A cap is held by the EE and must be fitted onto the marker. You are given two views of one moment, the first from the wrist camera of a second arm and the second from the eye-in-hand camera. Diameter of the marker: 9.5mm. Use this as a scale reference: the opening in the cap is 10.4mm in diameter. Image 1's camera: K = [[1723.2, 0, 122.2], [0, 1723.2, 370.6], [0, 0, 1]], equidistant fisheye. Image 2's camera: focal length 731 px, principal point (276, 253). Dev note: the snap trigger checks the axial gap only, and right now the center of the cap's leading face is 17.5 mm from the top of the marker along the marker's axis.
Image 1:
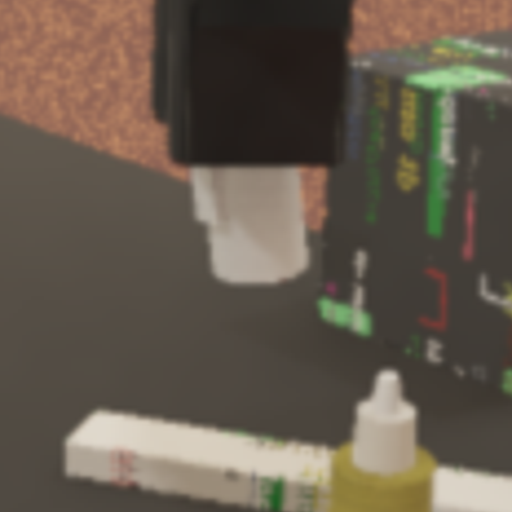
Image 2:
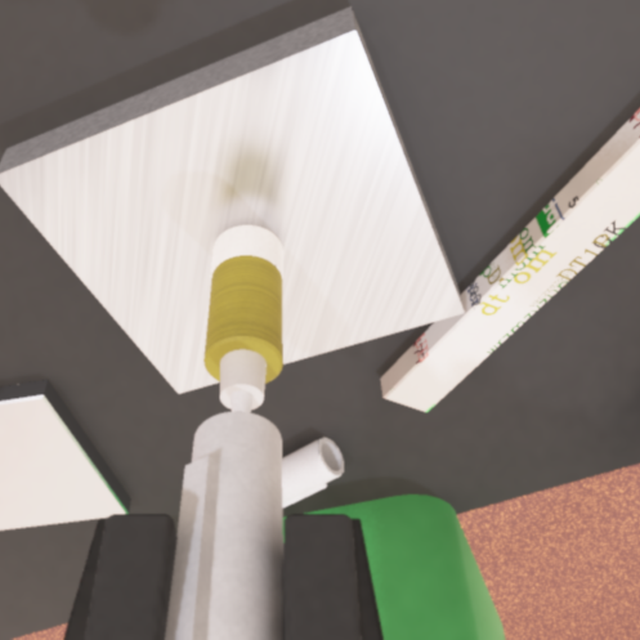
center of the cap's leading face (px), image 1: (260, 268)
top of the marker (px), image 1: (388, 376)
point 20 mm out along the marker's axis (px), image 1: (395, 249)
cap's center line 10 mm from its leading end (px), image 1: (253, 202)
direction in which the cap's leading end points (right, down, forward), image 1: [0.13, 0.91, 0.39]
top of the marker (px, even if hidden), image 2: (240, 421)
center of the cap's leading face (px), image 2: (238, 440)
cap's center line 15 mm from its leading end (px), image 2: (234, 525)
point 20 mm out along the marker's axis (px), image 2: (236, 519)
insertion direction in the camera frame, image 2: [0.00, -0.67, 0.75]
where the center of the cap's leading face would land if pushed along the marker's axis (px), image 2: (242, 354)
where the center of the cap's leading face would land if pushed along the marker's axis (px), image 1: (257, 379)
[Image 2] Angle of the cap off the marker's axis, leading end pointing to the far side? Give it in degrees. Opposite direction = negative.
7
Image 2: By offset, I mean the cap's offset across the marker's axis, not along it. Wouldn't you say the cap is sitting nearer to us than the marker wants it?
Yes
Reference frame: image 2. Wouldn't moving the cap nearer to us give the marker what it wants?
No
